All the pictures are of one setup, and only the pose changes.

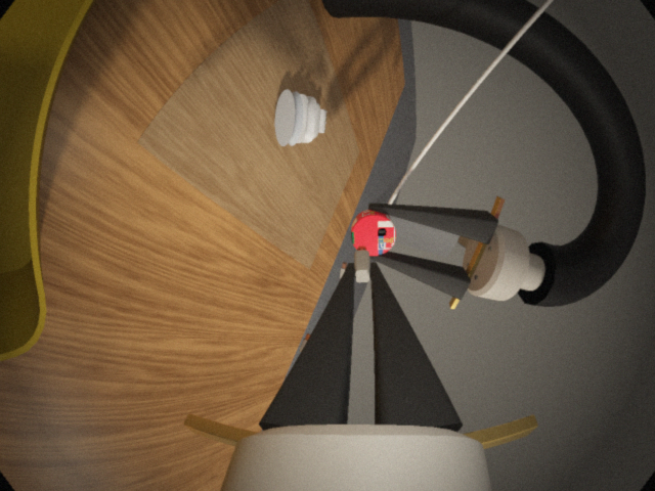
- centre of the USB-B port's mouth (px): (382, 232)

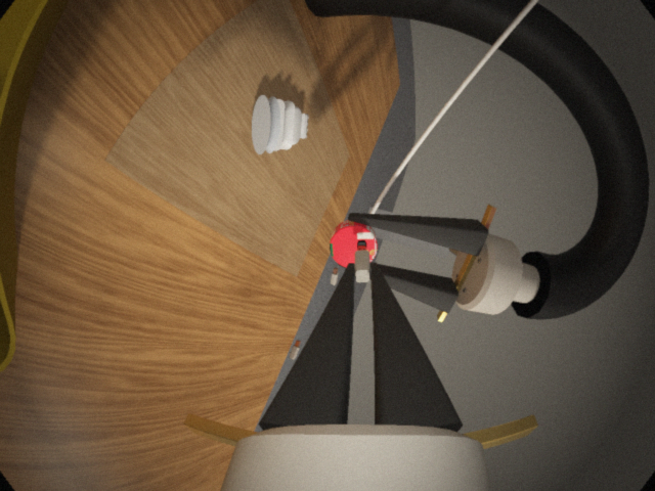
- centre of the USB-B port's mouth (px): (361, 244)

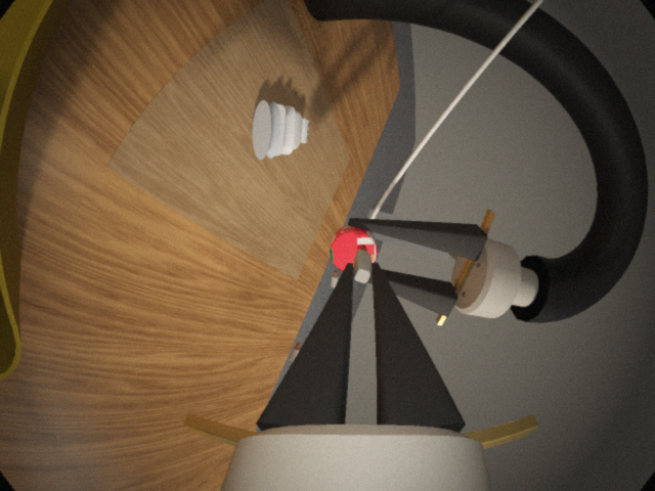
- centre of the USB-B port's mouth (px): (361, 249)

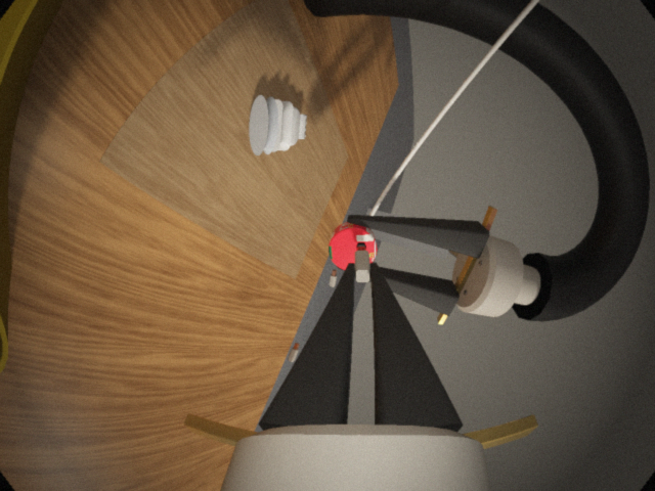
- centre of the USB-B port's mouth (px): (361, 246)

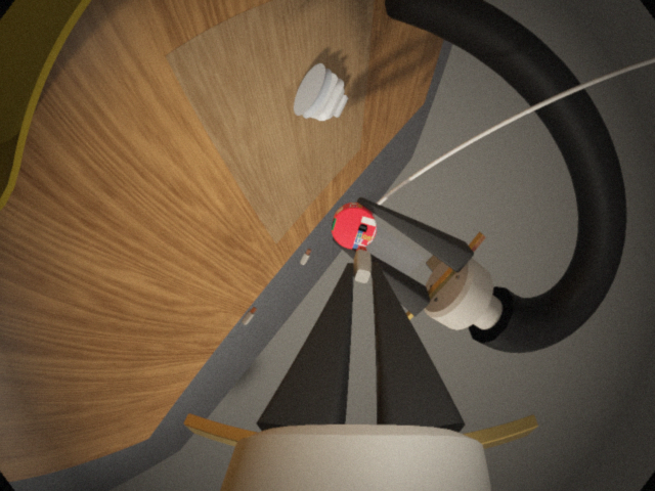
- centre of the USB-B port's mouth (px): (363, 227)

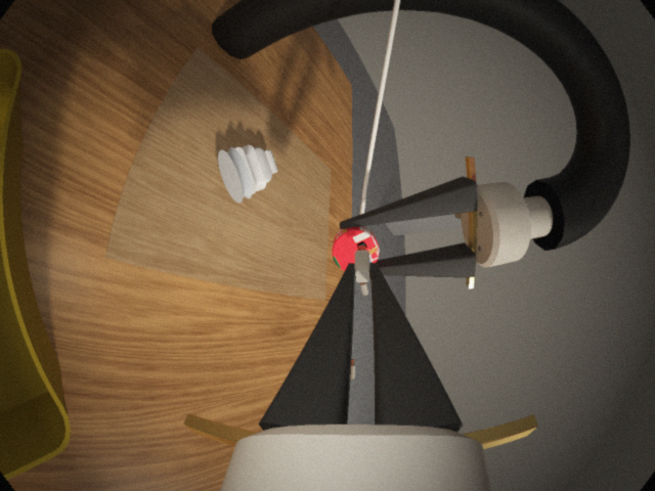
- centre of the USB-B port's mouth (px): (361, 245)

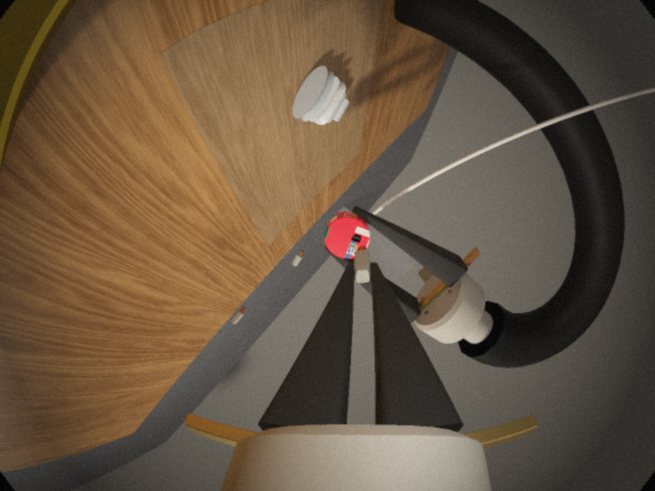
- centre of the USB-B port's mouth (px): (356, 238)
